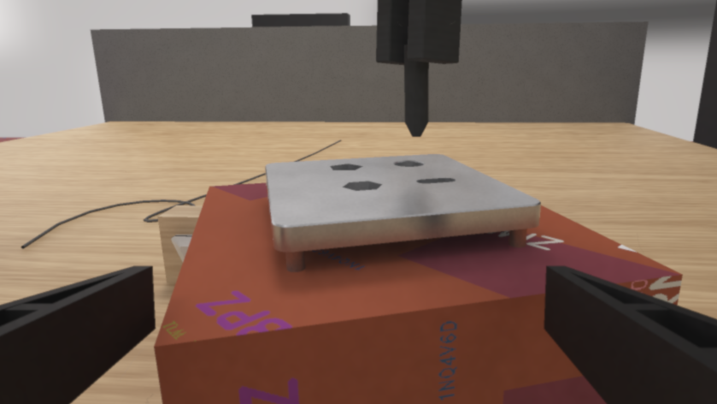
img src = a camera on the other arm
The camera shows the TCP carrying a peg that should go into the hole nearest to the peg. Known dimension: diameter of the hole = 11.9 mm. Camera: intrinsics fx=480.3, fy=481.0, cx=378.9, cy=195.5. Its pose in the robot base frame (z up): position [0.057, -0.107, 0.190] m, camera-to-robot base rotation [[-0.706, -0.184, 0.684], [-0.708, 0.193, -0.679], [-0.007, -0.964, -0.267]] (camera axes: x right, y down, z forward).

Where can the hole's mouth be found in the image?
(409, 163)
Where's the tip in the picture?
(416, 136)
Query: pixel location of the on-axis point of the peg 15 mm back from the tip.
(416, 97)
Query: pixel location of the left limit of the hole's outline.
(394, 163)
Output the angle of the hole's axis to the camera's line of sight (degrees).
78
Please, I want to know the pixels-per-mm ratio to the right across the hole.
2.5
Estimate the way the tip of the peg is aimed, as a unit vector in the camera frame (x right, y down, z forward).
[0.02, 0.97, 0.26]
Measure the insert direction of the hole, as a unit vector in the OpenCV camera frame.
[0.01, 0.96, 0.27]
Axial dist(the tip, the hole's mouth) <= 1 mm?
No
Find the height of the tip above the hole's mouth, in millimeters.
11.4
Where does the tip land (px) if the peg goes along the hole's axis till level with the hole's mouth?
(416, 165)
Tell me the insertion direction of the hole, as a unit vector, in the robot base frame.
[0.00, 0.00, -1.00]
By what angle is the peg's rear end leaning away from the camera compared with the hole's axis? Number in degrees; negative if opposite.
0
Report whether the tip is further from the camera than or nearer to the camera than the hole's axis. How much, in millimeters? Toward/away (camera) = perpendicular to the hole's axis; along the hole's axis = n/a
2.9 mm nearer
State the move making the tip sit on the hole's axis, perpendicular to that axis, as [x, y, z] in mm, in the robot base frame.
[4.1, -0.3, 0.0]
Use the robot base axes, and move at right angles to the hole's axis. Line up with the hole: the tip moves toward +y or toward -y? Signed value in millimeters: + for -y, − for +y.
0.3
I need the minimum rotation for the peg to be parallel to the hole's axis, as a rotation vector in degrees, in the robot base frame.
[0, -1, 0]
